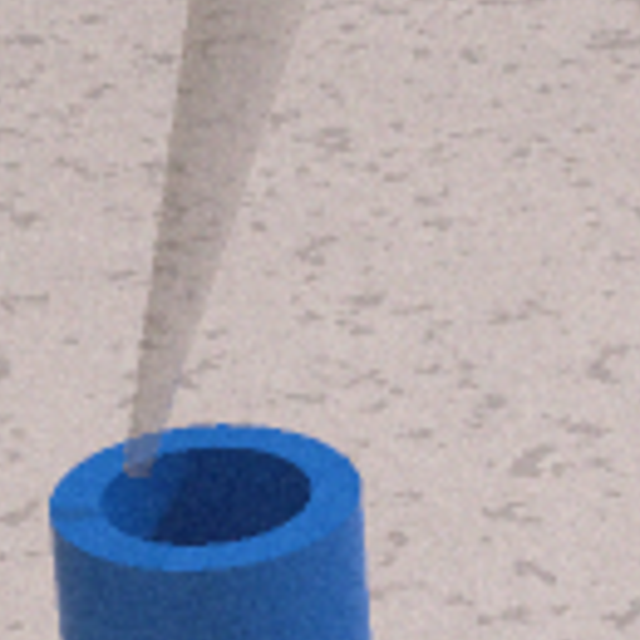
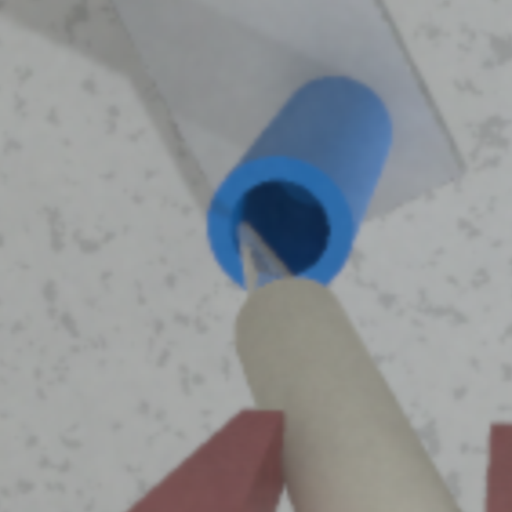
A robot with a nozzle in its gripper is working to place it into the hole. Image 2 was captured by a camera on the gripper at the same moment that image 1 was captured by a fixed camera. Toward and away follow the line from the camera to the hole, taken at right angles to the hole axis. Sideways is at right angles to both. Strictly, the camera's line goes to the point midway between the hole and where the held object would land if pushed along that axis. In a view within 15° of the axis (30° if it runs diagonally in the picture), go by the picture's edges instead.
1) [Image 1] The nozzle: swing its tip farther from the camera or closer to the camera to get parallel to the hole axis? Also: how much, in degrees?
farther, 6 deg
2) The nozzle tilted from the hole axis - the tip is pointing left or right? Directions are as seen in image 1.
left
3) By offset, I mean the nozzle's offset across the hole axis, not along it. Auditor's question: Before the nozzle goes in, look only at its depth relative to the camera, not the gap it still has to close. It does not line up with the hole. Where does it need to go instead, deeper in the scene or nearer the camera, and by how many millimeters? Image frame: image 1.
Deeper in the scene, 1 mm
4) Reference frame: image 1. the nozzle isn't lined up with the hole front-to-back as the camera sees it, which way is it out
forward, toward the camera
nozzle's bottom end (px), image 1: [135, 473]
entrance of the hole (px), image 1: [205, 495]
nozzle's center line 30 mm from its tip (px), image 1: [221, 110]
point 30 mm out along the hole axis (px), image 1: [178, 143]
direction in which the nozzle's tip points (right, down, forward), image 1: [-0.24, 0.93, 0.26]
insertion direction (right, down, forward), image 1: [0.04, 0.92, 0.40]
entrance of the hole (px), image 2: [279, 229]
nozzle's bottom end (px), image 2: [243, 228]
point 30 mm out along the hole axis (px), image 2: [247, 285]
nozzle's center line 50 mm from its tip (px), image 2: [294, 340]
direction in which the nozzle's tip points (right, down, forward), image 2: [-0.25, -0.34, 0.90]
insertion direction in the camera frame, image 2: [0.06, -0.32, 0.94]
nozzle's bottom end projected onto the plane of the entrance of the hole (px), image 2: [247, 222]
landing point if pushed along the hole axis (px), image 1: [138, 509]
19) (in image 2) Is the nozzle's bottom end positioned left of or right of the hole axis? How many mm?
left, 5 mm
